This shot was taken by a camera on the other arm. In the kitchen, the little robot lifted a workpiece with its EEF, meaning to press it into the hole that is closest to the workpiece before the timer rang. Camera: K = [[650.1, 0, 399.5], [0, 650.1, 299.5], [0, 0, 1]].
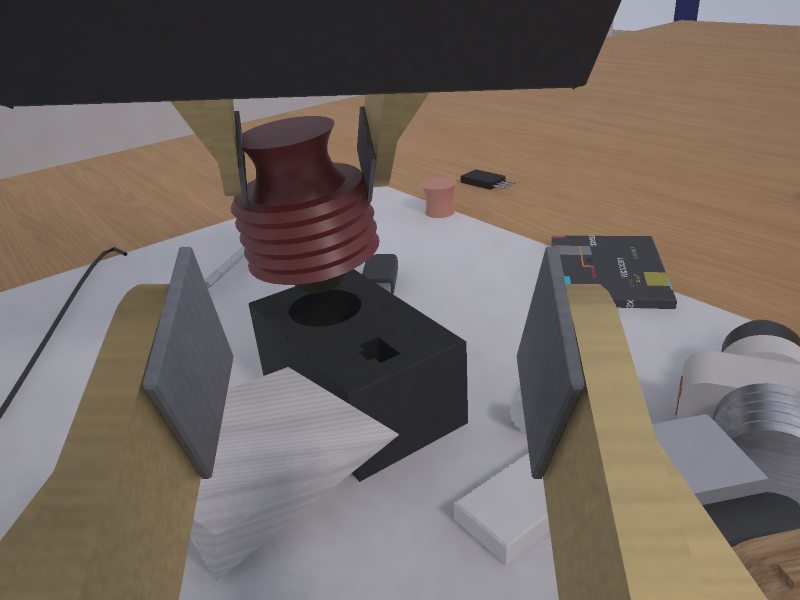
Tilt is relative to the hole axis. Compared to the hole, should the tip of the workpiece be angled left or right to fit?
Left.
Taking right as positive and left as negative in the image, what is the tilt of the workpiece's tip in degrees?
4.8°
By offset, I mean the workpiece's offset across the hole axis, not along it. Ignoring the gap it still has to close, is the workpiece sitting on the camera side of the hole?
Yes
